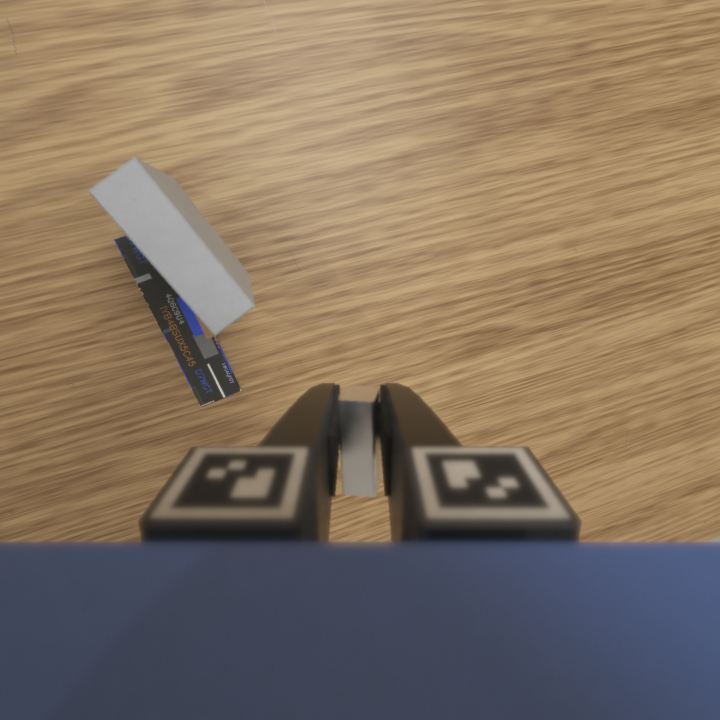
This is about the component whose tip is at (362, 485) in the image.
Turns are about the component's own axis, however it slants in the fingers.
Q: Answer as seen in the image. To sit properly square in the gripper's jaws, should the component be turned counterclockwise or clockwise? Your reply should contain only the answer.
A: Counterclockwise
